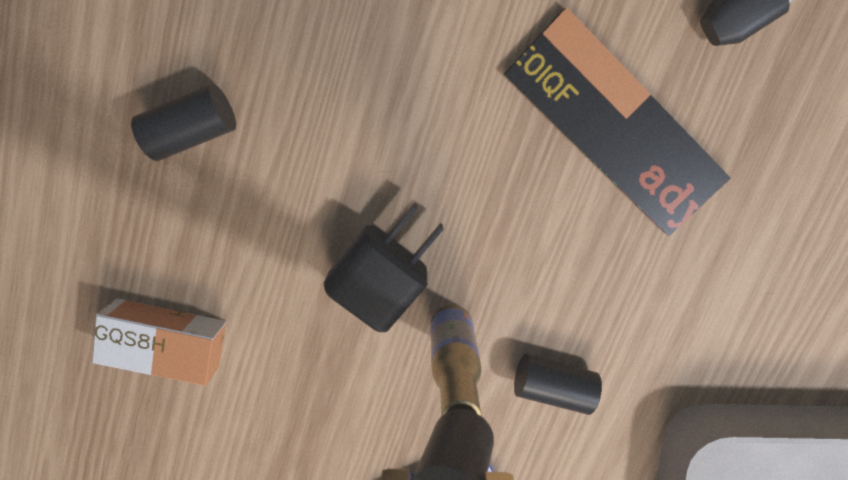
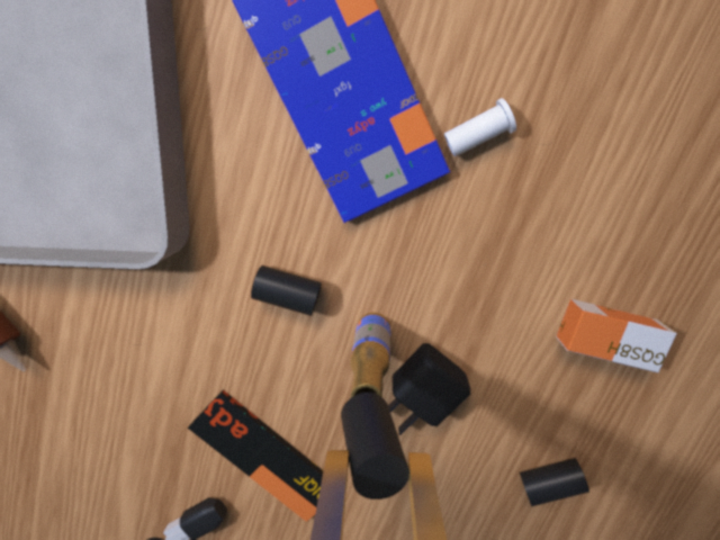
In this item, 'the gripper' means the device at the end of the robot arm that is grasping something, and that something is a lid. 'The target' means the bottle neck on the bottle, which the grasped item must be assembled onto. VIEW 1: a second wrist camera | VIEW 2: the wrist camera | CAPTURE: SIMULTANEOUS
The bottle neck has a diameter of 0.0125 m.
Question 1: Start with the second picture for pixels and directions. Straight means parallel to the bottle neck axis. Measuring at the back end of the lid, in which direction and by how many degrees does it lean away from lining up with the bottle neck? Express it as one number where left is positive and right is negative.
-13°
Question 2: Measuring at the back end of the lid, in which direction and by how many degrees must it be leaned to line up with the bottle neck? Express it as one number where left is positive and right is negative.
+13°
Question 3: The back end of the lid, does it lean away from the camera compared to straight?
Yes
